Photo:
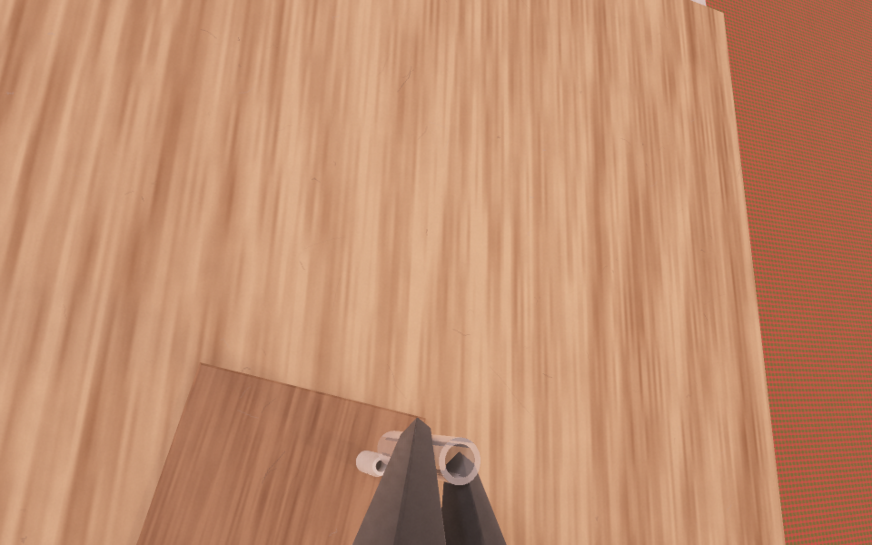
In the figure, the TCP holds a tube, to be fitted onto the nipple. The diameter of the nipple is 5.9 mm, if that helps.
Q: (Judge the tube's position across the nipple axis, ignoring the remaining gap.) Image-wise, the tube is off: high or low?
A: High
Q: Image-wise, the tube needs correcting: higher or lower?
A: Lower
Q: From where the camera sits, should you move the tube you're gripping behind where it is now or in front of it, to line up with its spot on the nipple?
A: In front
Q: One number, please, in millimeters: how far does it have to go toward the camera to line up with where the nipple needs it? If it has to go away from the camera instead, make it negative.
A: +1.7 mm
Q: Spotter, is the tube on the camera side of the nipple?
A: No
